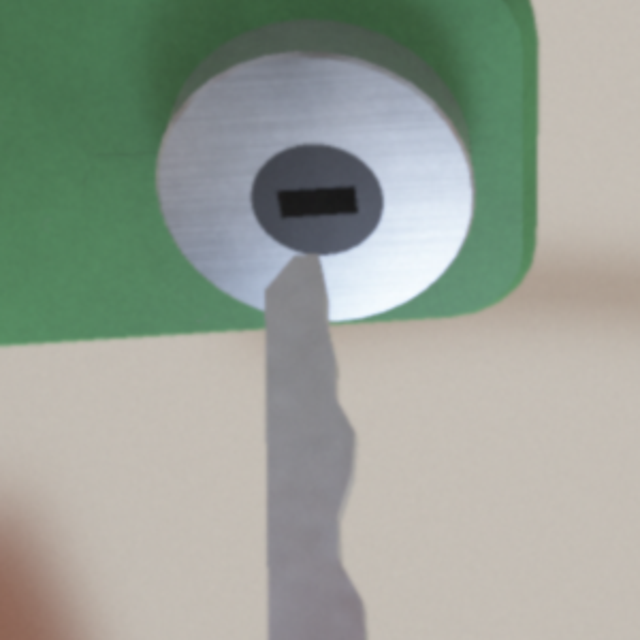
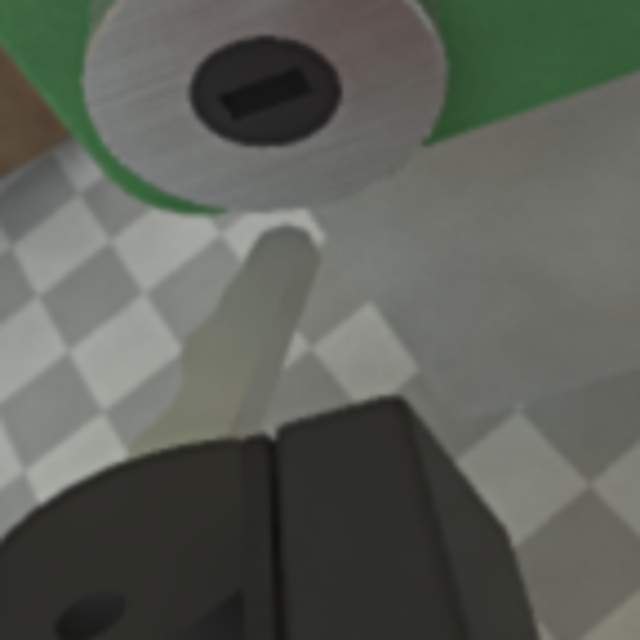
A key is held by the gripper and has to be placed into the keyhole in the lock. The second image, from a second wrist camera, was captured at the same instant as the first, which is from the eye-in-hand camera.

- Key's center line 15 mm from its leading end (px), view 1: [312, 428]
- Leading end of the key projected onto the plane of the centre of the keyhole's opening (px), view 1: [317, 175]
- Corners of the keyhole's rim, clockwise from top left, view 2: [216, 96], [298, 66], [314, 91], [233, 120]
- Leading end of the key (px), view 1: [308, 261]
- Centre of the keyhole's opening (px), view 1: [317, 202]

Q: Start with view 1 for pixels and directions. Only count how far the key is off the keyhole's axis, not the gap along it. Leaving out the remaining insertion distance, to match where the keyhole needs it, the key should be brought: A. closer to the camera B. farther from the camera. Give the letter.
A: B

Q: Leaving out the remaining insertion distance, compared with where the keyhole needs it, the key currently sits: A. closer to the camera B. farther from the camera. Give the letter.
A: A

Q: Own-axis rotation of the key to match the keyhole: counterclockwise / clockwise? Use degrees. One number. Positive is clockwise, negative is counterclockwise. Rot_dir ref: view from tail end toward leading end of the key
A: 0

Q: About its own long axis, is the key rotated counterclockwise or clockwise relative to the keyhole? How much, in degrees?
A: 0 degrees
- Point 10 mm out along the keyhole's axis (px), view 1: [311, 262]
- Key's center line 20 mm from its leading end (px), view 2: [225, 370]
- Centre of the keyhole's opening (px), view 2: [265, 93]

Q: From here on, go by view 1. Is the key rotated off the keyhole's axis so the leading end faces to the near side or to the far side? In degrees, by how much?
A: 26 degrees to the near side

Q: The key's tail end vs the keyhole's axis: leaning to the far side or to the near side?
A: Far side
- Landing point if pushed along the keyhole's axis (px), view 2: [276, 117]
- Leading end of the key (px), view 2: [281, 240]
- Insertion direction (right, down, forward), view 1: [-0.06, -0.64, 0.77]

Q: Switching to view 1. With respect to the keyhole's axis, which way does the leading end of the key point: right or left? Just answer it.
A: Left

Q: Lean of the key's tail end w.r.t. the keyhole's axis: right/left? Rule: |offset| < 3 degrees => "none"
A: Right
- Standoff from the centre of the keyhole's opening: 13.9 mm

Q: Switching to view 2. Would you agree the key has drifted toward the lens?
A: No

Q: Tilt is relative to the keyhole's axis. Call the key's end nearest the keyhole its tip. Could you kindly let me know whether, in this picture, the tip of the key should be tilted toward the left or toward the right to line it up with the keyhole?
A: The tip should be tilted toward the left.
